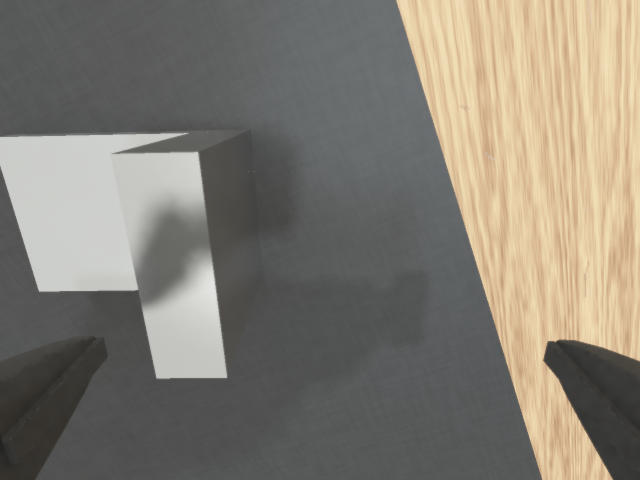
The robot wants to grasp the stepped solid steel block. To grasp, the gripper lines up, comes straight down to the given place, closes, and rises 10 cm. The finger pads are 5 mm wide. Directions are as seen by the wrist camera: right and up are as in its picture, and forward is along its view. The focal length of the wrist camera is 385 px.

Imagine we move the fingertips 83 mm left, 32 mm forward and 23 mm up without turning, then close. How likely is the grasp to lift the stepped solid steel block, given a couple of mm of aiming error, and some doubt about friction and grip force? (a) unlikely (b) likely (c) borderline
a

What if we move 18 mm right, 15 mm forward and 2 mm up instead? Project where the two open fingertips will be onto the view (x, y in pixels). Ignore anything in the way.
[208, 324] and [580, 327]

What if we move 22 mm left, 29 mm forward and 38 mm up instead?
[87, 191] and [413, 192]

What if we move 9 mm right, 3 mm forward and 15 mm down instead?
[151, 408] and [575, 412]

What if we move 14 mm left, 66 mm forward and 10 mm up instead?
[164, 275] and [410, 277]

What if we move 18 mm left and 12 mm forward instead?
[60, 333] and [442, 336]

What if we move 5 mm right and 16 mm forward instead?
[160, 330] and [529, 332]
